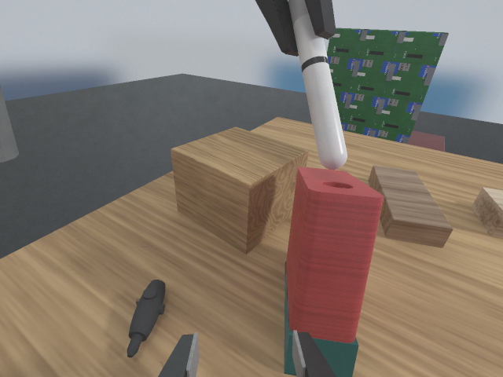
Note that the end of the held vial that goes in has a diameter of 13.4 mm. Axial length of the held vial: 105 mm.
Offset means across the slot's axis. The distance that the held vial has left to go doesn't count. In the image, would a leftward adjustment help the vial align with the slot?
No

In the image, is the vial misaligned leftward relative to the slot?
Yes

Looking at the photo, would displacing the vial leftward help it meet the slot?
No

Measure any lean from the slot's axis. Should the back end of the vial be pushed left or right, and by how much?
Right, 19°

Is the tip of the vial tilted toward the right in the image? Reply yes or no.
yes

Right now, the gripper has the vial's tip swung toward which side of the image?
Right

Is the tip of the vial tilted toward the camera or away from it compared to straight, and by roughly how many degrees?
Toward the camera, 14°

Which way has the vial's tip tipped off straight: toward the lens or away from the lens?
Toward the lens, by 14°.
